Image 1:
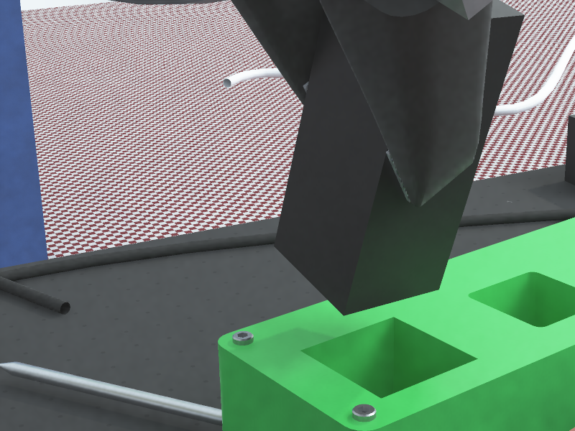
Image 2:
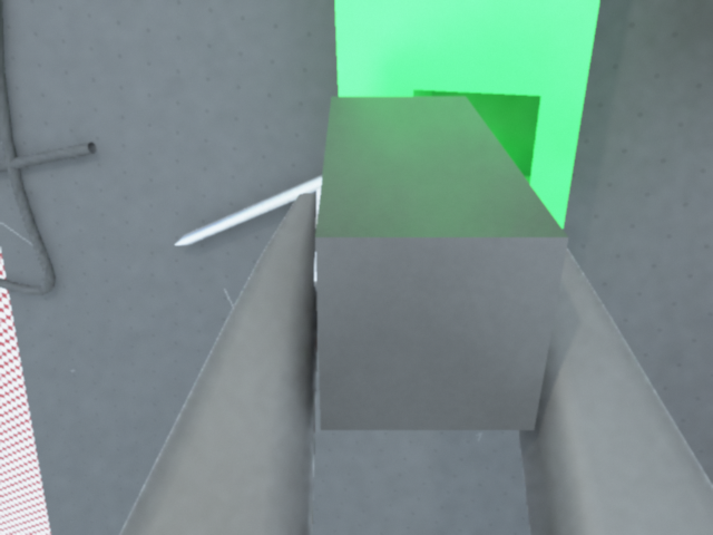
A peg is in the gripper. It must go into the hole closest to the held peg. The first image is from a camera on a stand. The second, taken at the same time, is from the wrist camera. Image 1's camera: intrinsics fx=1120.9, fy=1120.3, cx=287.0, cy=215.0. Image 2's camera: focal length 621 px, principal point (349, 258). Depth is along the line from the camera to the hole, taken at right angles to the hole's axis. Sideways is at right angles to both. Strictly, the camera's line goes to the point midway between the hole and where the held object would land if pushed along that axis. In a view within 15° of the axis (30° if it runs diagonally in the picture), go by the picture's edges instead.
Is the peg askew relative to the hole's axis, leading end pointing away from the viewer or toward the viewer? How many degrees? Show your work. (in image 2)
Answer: Leading end at (396, 161)
50 mm back along its center line: (419, 273)
If it were straight, that would be at (321, 282)
The difference has a component of 42.4 px toward the viewer
At about 5.65 px/mm, that's 42.4 / 5.65 = 7.5 mm
Its back end leans asin(7.5 / 50) = 9° that way, so its leading end points away from the viewer
Answer: Away, 9 degrees
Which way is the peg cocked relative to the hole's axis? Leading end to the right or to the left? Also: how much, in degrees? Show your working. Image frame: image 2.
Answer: Leading end at (396, 161)
50 mm back along its center line: (419, 273)
If it were straight, that would be at (321, 282)
The difference has a component of 84.6 px to the right
At about 6.9 px/mm, that's 84.6 / 6.9 = 12.3 mm
Its back end leans asin(12.3 / 50) = 14° that way, so its leading end points to the left
Answer: Left, 14 degrees
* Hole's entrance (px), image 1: (387, 354)
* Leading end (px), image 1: (356, 267)
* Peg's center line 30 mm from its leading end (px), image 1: (385, 153)
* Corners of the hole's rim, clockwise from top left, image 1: (300, 350), (393, 316), (478, 358), (381, 398)
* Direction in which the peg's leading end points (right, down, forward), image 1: [-0.18, 0.84, 0.52]
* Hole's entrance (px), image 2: (471, 152)
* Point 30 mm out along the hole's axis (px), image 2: (452, 207)
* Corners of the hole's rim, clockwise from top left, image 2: (413, 89), (541, 95), (526, 212), (410, 201)
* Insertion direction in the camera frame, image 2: [0.28, -0.49, 0.83]
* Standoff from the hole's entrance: 15.5 mm
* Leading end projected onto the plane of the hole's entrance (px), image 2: (410, 137)
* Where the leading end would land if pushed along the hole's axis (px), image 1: (356, 329)
